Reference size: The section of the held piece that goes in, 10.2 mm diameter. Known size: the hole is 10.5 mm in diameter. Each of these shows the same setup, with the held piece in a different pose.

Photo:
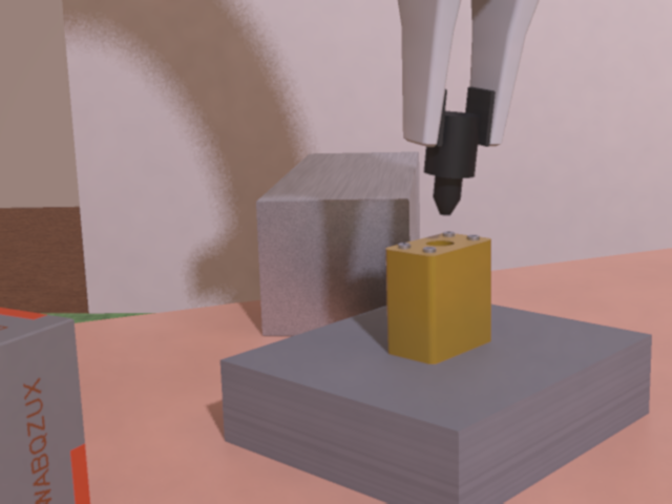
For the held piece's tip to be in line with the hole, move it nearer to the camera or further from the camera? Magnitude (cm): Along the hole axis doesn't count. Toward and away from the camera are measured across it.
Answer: further, 0.37 cm
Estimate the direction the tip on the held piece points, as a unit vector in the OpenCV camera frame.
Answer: [-0.07, 0.97, 0.24]

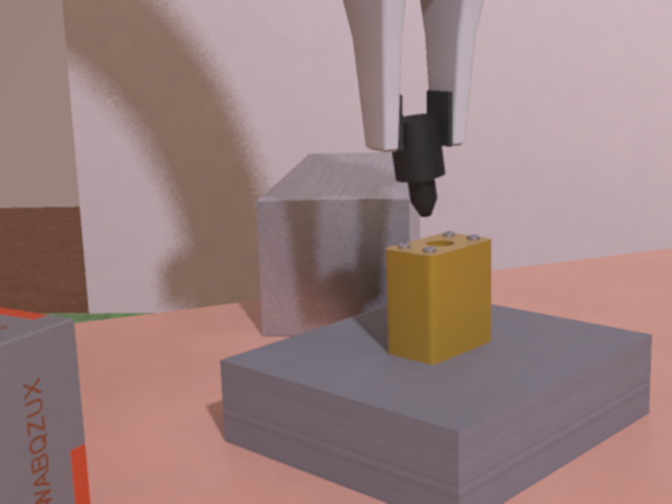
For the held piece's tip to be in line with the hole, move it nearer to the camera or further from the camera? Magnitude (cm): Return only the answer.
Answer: nearer, 0.28 cm
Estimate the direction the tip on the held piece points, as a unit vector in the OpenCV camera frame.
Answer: [0.15, 0.95, 0.26]
